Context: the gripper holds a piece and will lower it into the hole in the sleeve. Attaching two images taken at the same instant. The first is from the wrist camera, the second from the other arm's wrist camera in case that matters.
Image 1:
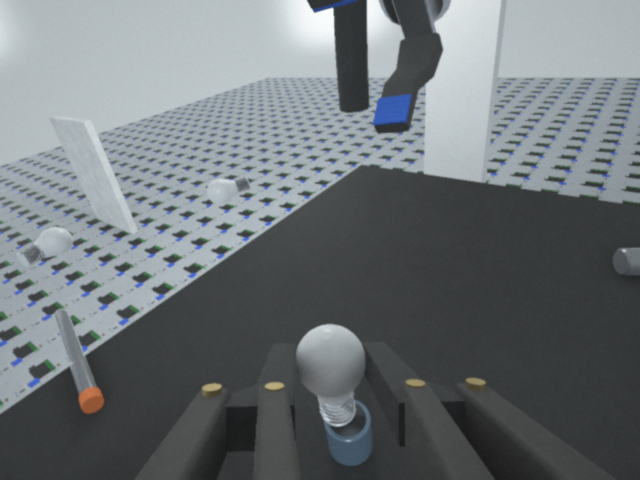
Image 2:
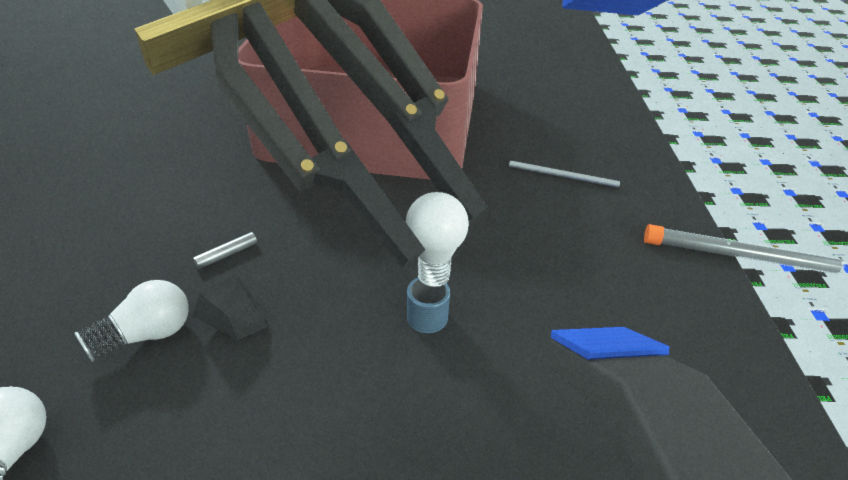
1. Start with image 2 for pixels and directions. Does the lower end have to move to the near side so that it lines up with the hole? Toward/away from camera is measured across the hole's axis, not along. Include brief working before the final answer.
Image 2: lower end at [433, 276], hole at [428, 290]
Image 1: lower end at [338, 411], hole at [347, 418]
Let g be the gap along the axis, d the offset away from image 2's camera, and s the offset to the right in image 2
s ≈ 1.9 mm
In image 2 it looks 6.3 mm out along the axis: 0.68 g + 0.73 d = 6.3
In image 1 it looks 3.0 mm out along the axis: 0.55 g - 0.61 d + 0.57 s = 3.0
Solving: g = 6.4 mm, d = 2.6 mm
So: yes
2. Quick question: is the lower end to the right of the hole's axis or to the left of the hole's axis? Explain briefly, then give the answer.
Lower end at [433, 276], hole at [428, 290]
Gap along the axis ≈ 6.4 mm
Pushed straight in, it lands at [433, 286]
Its miss has a component of 4.3 px right
Scale that way ≈ 2.28 px/mm
Offset = 4.3 / 2.28 = 1.9 mm
So: right
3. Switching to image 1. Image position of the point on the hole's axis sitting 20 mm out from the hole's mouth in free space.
[342, 386]
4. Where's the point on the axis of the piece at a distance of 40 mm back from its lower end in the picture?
[327, 339]
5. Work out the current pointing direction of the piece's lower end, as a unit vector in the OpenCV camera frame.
[0.13, 0.84, 0.53]
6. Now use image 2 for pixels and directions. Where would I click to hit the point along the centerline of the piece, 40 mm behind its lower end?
[438, 203]
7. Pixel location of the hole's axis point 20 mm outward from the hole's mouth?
[430, 257]
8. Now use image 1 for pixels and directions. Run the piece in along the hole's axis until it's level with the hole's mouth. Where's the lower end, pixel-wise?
[339, 420]
